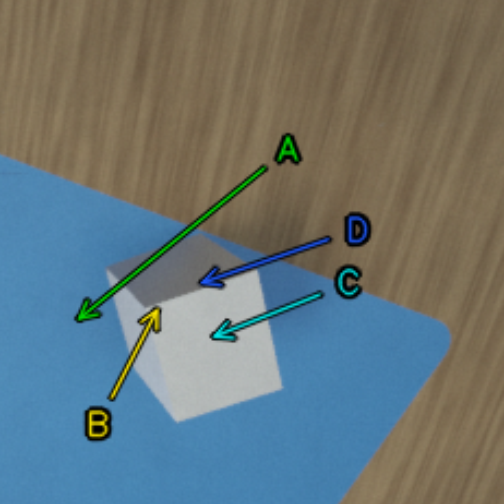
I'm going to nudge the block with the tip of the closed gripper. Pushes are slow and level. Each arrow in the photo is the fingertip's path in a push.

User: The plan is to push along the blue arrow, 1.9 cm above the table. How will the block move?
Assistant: It slides, and turns counterclockwise by about 30° (seen from above).
